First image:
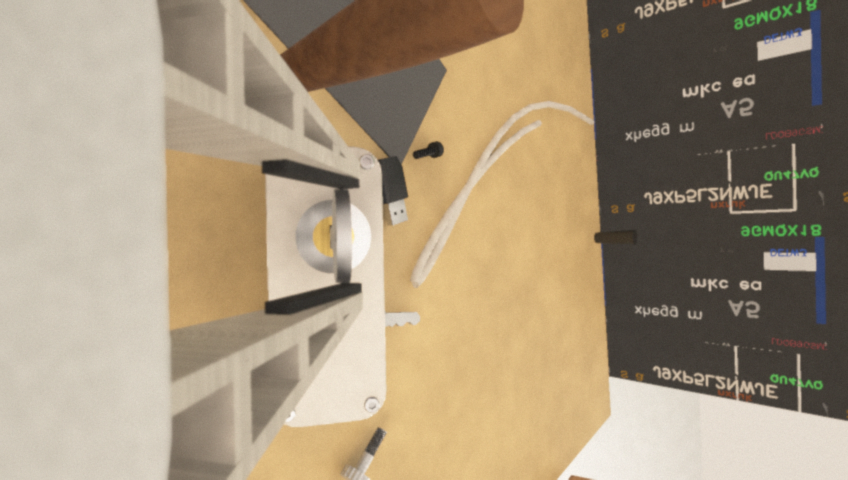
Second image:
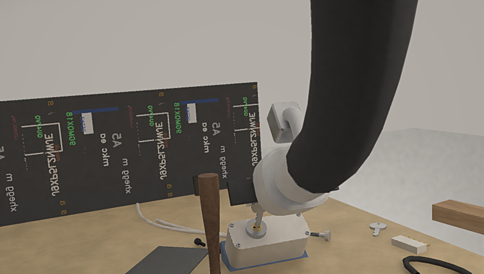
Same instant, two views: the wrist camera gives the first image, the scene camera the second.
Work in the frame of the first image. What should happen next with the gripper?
It's lined up and straight, so guide it straight in.
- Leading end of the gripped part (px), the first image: (333, 236)
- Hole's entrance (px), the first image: (333, 236)
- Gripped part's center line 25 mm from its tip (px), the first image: (338, 236)
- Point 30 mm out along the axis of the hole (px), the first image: (338, 236)
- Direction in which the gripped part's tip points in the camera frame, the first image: [-0.24, 0.00, 0.97]
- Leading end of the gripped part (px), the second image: (256, 226)
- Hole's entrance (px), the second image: (256, 226)
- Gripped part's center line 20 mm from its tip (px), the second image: (259, 216)
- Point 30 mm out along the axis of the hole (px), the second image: (260, 210)
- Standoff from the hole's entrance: 0 mm
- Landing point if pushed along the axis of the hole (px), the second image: (256, 226)
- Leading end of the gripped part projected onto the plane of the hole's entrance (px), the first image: (333, 236)
